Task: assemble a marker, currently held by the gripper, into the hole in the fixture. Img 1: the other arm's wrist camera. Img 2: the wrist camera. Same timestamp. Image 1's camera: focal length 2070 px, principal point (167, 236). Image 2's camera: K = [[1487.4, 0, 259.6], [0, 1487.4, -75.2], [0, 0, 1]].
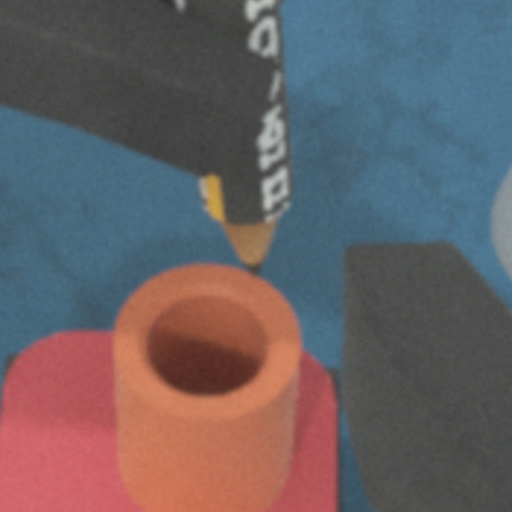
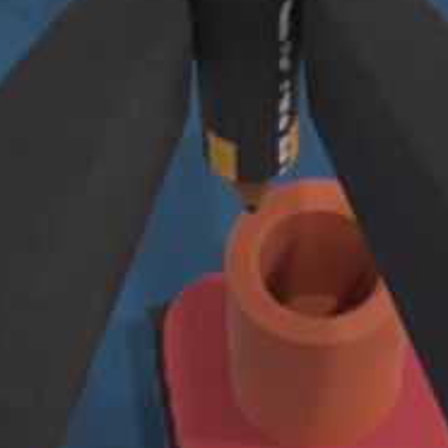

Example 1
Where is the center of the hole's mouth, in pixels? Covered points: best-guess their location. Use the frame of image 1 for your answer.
(207, 340)
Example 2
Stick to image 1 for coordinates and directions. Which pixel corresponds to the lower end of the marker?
(254, 273)
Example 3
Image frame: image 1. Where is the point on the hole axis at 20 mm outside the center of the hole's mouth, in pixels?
(209, 253)
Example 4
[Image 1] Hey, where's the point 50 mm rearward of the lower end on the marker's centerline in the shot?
(229, 20)
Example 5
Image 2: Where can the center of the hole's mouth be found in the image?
(319, 258)
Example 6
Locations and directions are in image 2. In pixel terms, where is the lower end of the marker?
(251, 210)
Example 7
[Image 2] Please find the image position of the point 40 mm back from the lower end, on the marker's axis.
(247, 42)
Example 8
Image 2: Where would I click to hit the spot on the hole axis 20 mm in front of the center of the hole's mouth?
(322, 172)
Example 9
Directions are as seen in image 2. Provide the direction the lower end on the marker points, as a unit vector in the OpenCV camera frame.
[0.01, 0.63, 0.78]
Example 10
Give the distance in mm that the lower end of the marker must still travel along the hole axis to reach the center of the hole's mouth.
4.8 mm
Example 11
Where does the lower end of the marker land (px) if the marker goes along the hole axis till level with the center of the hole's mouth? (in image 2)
(252, 229)
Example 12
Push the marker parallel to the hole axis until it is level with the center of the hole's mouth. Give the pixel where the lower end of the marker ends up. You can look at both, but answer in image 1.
(253, 293)
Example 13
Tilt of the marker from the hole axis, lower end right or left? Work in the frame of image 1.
right
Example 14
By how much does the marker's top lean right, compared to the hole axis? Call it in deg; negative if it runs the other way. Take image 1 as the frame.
-5
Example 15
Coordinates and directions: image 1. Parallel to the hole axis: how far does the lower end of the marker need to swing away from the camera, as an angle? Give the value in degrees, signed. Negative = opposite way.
1
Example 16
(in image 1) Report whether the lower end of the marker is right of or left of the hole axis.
right
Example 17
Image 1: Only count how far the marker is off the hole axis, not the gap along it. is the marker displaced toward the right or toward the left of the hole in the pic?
toward the right
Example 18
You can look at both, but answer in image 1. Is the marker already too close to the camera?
No
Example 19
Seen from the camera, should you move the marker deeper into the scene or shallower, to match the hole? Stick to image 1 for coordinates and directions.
Shallower
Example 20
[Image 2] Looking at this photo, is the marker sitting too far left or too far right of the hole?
It's sitting too far left.
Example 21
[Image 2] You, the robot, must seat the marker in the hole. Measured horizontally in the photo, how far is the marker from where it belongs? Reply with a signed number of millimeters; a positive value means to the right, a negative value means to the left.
-9.2 mm
